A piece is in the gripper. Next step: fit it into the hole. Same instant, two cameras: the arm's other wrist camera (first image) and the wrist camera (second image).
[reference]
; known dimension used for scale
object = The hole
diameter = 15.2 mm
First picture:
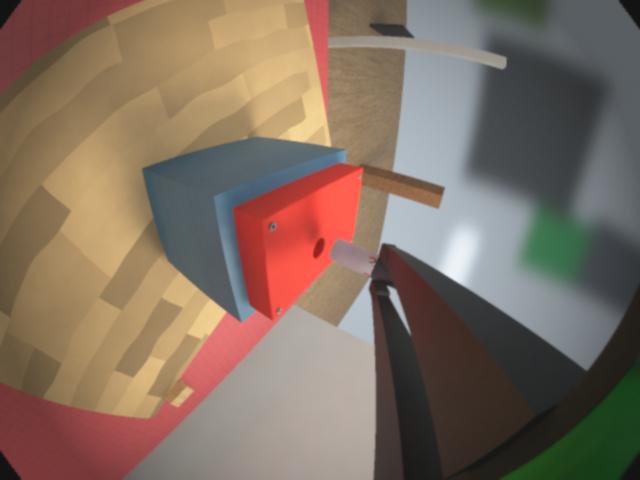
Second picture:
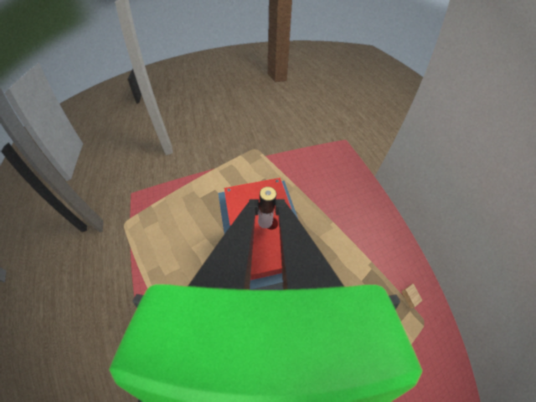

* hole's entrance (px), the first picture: (319, 248)
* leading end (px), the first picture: (335, 248)
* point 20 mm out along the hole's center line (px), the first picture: (345, 258)
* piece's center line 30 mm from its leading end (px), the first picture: (378, 268)
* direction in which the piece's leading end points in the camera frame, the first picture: [-0.83, -0.38, 0.40]
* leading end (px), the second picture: (265, 222)
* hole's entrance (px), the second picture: (271, 223)
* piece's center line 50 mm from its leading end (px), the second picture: (268, 193)
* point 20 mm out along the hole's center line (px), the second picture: (271, 213)
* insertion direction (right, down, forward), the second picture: [-0.01, 0.56, 0.83]
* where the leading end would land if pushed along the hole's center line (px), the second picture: (265, 228)
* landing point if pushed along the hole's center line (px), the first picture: (316, 241)
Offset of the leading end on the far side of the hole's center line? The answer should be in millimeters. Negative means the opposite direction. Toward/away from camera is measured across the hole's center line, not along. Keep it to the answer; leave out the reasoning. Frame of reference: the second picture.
-6.1
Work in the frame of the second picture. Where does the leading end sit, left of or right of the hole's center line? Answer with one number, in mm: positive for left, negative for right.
6.5
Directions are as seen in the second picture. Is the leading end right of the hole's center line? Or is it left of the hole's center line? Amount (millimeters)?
left, 6.5 mm
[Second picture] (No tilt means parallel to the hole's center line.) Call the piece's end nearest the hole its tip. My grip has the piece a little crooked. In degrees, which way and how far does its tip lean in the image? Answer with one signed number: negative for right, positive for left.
3°
